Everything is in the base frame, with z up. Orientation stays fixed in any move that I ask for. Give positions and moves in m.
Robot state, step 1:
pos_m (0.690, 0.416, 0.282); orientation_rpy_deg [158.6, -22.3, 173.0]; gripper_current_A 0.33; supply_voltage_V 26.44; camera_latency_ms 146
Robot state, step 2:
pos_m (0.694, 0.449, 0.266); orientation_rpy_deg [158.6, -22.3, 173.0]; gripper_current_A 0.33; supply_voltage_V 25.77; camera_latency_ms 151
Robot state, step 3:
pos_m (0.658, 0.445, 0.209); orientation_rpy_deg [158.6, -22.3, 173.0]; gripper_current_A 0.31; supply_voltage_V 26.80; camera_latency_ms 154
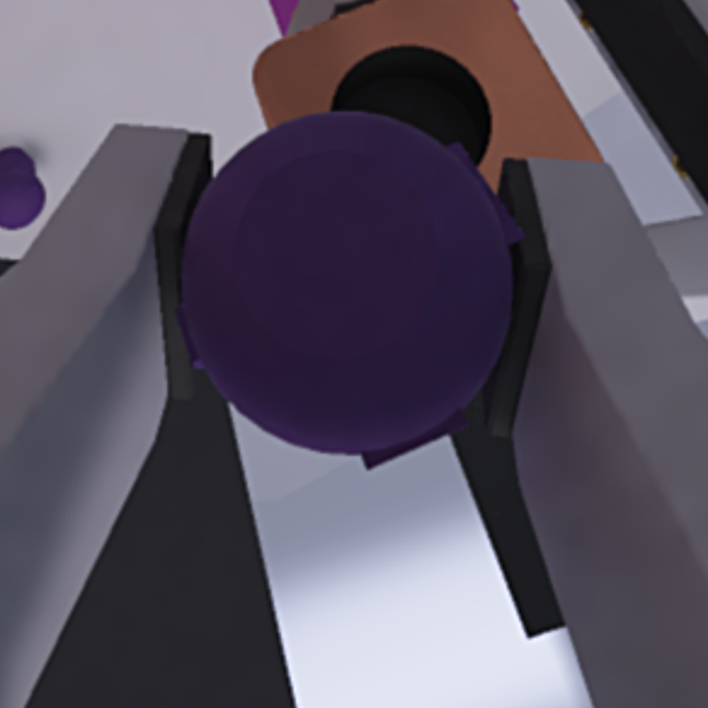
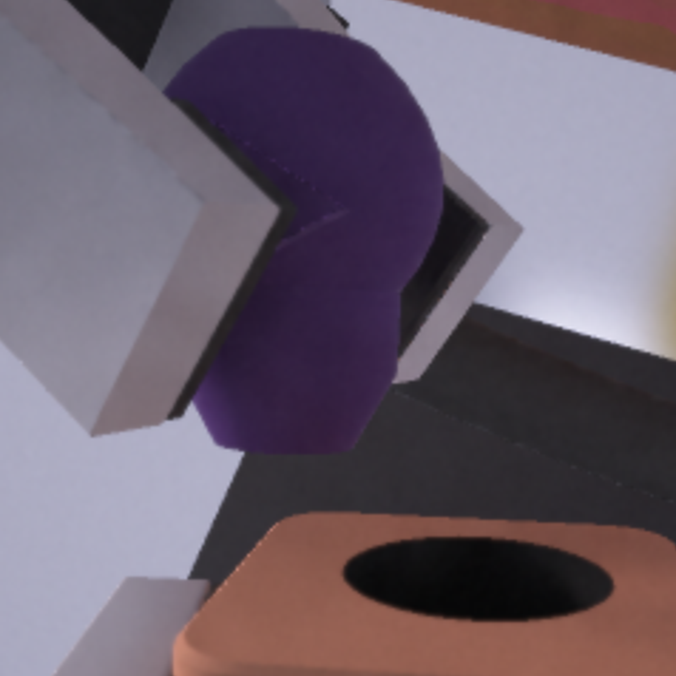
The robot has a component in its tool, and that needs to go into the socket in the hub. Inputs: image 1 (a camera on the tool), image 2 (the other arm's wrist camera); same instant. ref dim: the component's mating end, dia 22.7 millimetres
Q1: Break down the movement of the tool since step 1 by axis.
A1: (-0.032, 0.029, -0.073)

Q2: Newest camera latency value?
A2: 154 ms
